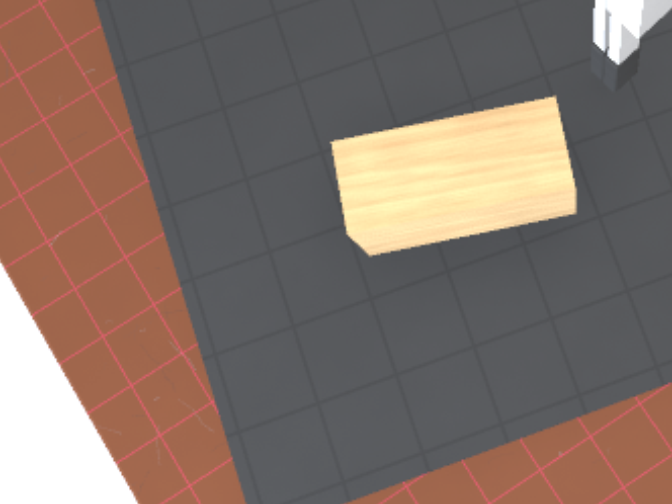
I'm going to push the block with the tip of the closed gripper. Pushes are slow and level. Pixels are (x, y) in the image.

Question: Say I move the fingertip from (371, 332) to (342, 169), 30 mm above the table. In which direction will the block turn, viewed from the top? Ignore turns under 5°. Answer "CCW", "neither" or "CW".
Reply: CW
